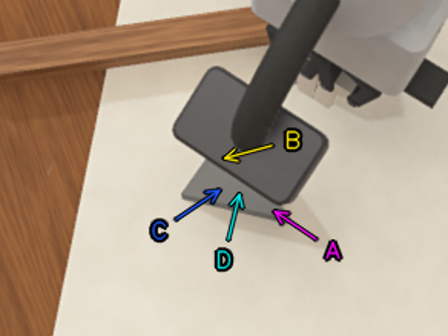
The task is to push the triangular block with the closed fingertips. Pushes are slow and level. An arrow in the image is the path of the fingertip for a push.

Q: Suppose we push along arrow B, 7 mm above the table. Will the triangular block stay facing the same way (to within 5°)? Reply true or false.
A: false

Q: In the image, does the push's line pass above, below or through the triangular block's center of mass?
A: Above it

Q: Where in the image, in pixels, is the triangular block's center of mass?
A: [233, 183]

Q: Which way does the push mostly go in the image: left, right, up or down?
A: left
